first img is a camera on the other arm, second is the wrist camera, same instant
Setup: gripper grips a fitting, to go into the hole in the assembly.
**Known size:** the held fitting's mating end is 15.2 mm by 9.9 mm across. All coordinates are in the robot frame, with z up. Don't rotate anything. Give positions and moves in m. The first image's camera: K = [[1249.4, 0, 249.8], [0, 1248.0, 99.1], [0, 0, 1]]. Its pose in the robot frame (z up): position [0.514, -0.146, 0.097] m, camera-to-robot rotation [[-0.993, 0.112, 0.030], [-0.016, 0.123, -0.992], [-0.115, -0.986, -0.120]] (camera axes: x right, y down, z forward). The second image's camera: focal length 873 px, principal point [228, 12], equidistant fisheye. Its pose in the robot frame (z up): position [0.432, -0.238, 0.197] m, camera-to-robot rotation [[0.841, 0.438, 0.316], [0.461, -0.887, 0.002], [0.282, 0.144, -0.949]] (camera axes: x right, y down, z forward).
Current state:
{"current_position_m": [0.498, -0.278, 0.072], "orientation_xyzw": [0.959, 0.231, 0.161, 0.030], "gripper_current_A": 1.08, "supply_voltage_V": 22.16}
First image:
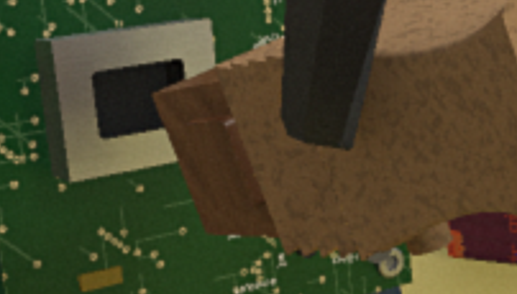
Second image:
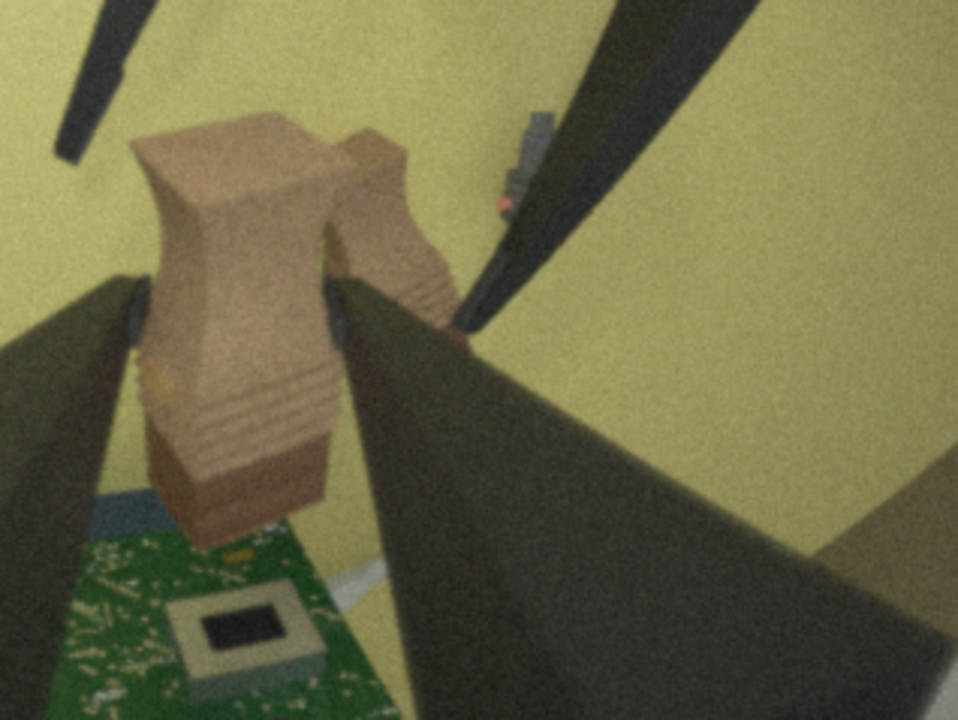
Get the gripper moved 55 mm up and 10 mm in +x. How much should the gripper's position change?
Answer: [0.010, 0.000, 0.055]
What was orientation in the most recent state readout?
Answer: [0.959, 0.231, 0.161, 0.030]
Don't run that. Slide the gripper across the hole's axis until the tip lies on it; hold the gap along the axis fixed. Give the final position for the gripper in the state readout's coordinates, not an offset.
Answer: [0.499, -0.277, 0.075]
